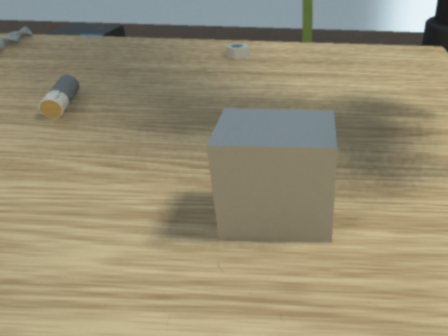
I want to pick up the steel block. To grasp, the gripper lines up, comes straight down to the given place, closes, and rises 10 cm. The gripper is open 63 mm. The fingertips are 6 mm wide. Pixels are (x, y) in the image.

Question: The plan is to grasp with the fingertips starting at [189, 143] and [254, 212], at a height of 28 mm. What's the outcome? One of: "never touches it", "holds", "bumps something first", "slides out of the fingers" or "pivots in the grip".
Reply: slides out of the fingers
